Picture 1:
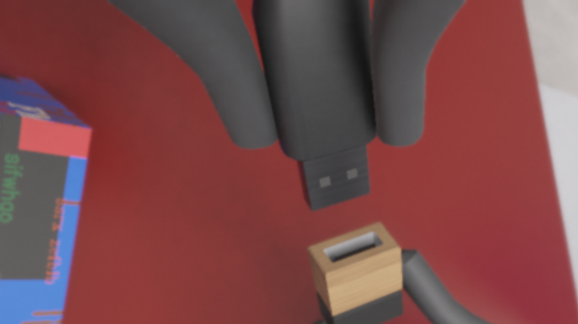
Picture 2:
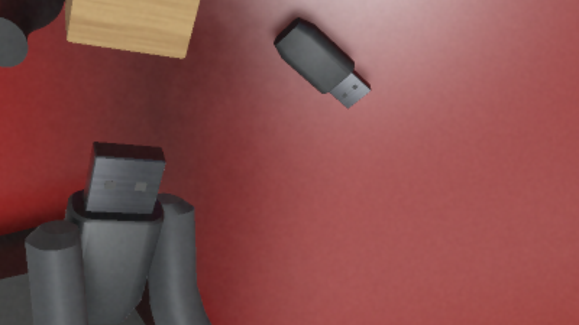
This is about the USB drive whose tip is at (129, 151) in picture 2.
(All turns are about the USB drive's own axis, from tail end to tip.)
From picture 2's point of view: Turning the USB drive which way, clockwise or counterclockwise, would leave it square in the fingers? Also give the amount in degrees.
25.2° counterclockwise
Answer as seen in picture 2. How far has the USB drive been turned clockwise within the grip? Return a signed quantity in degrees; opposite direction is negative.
25.2
